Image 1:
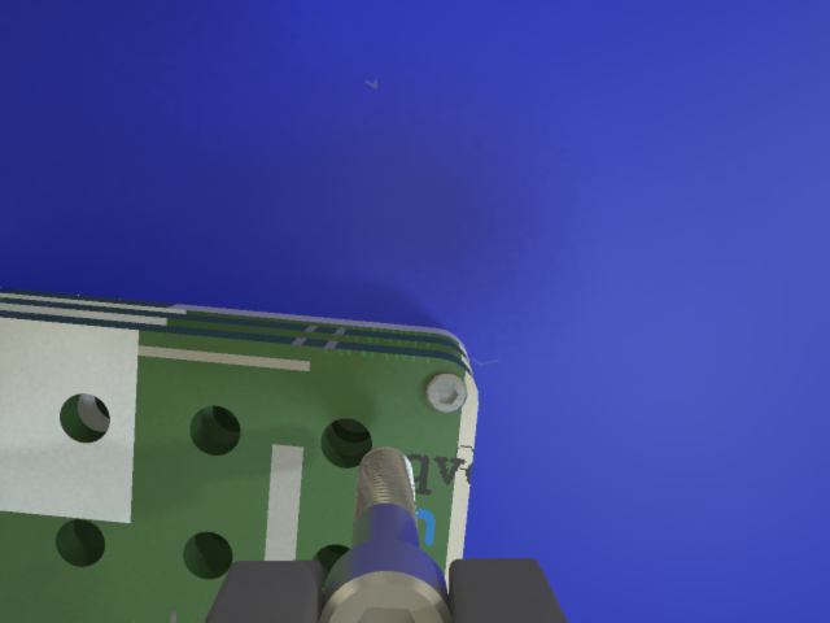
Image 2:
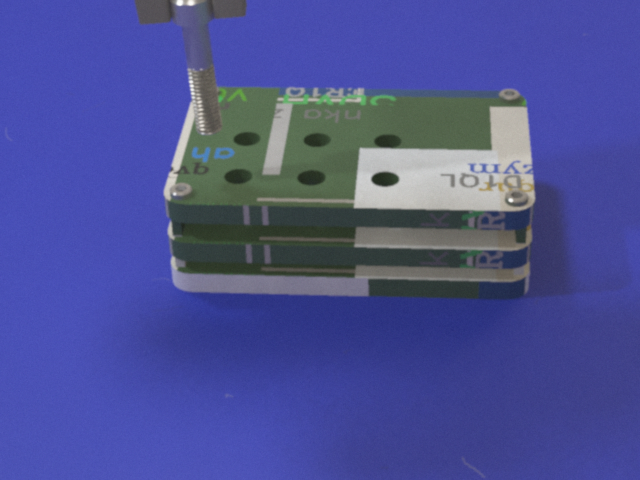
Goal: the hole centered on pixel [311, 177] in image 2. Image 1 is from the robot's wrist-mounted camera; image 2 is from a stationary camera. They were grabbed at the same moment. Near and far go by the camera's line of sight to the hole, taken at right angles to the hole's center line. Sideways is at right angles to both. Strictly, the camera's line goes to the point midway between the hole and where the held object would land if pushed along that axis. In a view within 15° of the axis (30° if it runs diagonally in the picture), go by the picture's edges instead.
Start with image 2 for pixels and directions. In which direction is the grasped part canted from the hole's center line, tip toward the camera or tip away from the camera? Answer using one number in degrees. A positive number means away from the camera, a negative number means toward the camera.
0

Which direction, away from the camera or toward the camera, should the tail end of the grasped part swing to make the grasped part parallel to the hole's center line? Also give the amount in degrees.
0°

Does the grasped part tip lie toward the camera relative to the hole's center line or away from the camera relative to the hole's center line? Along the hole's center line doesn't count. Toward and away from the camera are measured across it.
Away

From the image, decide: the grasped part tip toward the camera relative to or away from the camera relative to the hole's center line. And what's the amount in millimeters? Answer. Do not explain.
Away, 2.0 mm
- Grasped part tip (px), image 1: (385, 471)
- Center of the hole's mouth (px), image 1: (215, 430)
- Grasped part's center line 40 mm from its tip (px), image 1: (385, 615)
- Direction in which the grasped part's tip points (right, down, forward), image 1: [-0.02, -0.13, 0.99]
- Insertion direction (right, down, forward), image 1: [0.03, -0.13, 0.99]
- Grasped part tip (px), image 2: (209, 129)
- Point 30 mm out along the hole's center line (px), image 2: (308, 91)
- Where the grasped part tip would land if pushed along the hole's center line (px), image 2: (213, 179)
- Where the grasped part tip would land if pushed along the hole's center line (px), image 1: (390, 435)
